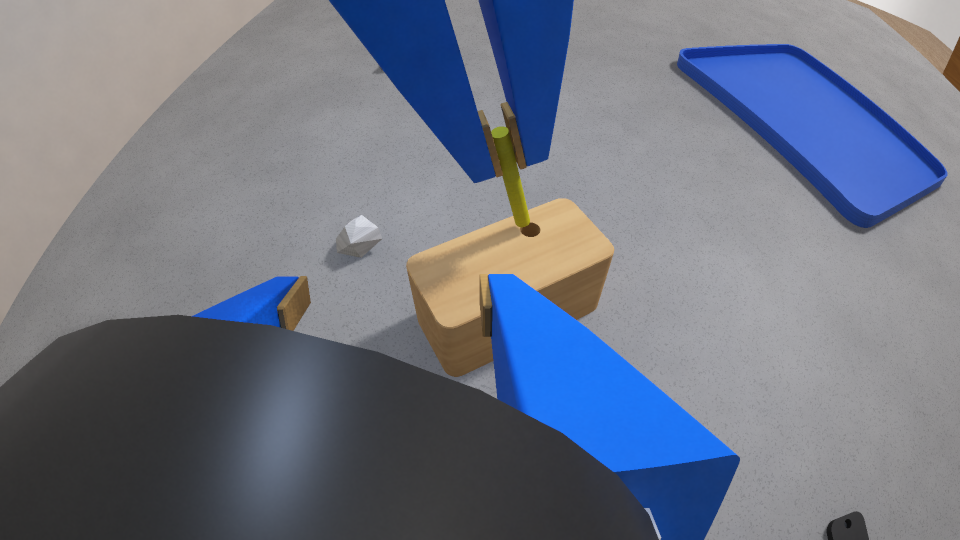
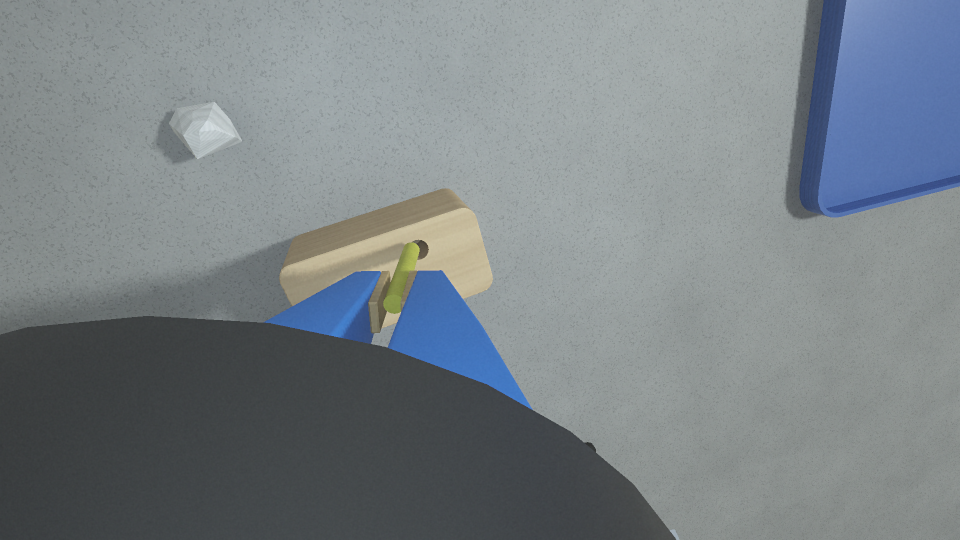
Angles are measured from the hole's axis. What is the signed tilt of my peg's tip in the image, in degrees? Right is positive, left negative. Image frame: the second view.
12°

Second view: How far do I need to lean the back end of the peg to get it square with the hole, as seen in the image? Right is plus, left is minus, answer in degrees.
12°

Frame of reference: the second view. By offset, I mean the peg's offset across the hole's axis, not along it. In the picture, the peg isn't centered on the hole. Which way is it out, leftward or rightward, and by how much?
Leftward, 2.2 mm

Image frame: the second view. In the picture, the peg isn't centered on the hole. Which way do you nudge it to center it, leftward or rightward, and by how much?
Rightward, 2.2 mm

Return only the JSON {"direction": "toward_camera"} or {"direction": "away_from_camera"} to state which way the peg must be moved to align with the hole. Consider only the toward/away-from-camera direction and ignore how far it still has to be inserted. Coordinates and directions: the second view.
{"direction": "away_from_camera"}
